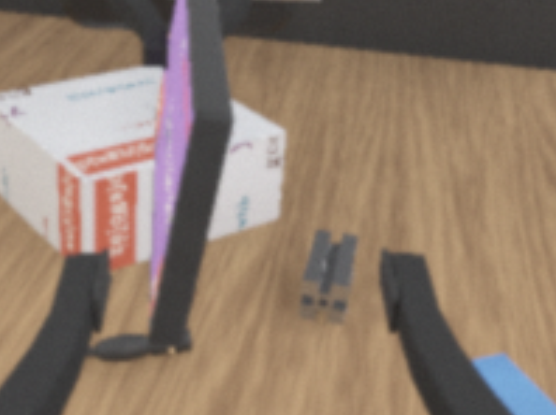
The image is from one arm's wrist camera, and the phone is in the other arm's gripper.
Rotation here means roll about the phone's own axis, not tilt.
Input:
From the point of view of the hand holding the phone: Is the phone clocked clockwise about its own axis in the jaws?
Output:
no

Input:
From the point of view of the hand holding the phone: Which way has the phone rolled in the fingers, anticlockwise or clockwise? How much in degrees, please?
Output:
9° anticlockwise

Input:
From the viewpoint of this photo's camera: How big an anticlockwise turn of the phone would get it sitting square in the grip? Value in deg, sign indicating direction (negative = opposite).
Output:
9

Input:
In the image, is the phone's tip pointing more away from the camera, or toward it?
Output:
toward
